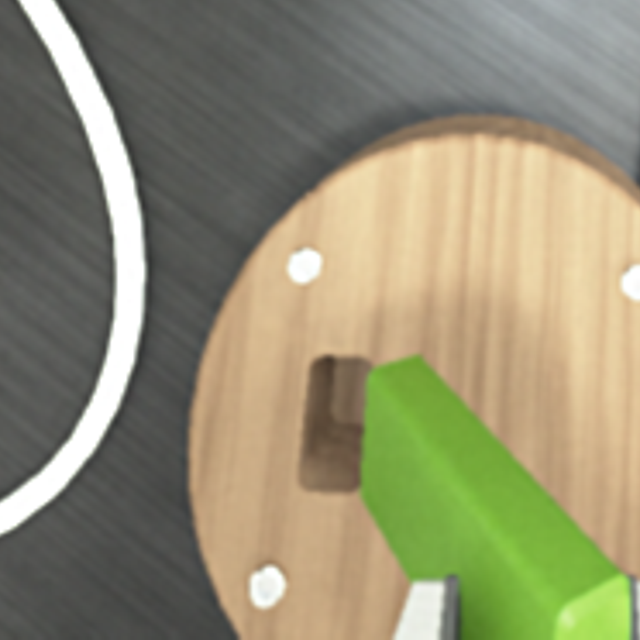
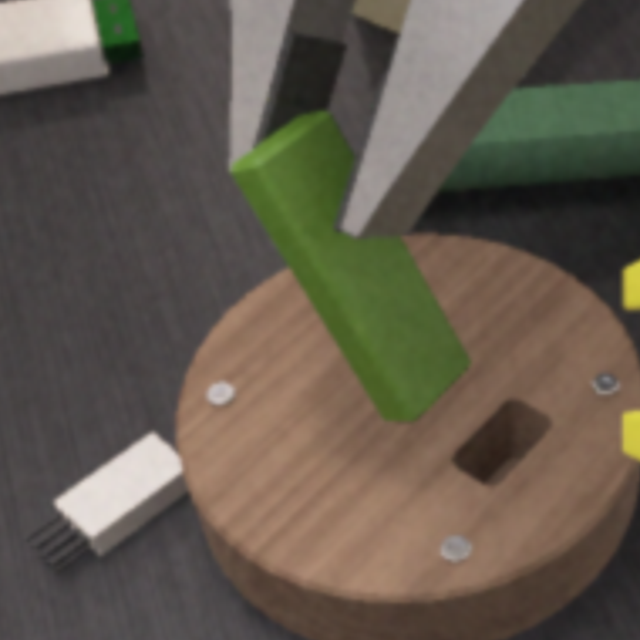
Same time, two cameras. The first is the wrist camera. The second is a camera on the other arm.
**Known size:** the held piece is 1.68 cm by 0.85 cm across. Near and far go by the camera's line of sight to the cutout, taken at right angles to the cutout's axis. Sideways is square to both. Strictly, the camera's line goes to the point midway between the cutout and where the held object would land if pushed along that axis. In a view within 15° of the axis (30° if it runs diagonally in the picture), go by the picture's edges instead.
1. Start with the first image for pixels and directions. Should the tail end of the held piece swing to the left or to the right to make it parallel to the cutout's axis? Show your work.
Tip at [390, 423]
30 mm back along its center line: [495, 565]
If it were straight, that would be at [332, 590]
The difference has a component of 149.4 px to the right
At about 9.52 px/mm, that's 149.4 / 9.52 = 15.7 mm
Its tail end leans asin(15.7 / 30) = 32° that way, so its tip points to the left
Final answer: left

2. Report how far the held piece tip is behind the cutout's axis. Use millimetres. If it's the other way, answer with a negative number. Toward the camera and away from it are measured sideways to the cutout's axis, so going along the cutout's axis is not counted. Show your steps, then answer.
The first image: tip at [390, 423], cutout at [336, 423]
The second image: tip at [429, 393], cutout at [502, 441]
Let g be the gap along the axis, d the offset away from the first image's camera, and s the offset to the right in the first image
s ≈ 7.4 mm
In the first image it looks -2.8 mm out along the axis: 0.48 g + 0.87 d - 0.04 s = -2.8
In the second image it looks -12.0 mm across the axis (right is positive): 0.85 d - 0.53 s = -12.0
Solving: g = 12.0 mm, d = -9.5 mm
Final answer: -9.5

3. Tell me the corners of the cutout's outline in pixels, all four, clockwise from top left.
[310, 354], [376, 357], [362, 494], [295, 491]

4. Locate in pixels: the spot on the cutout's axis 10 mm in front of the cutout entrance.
[317, 463]

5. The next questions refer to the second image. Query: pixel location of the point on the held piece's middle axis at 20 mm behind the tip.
[371, 295]

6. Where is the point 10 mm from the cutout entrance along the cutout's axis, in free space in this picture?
[502, 405]

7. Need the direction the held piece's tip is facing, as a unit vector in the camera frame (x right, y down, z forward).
[0.41, 0.80, 0.43]

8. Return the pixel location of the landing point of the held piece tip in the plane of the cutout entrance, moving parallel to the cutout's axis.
[433, 437]

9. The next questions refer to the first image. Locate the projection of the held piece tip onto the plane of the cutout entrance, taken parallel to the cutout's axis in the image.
[406, 378]

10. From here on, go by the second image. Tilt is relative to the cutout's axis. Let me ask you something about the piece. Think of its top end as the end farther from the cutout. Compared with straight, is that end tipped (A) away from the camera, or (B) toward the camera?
A

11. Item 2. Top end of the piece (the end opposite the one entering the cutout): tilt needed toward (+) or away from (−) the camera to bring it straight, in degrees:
24°

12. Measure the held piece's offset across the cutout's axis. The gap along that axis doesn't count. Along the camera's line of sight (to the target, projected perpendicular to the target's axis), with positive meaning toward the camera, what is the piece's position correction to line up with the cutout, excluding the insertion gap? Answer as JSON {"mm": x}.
{"mm": 1.7}

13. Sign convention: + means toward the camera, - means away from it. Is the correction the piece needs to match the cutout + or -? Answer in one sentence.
The correction is +.
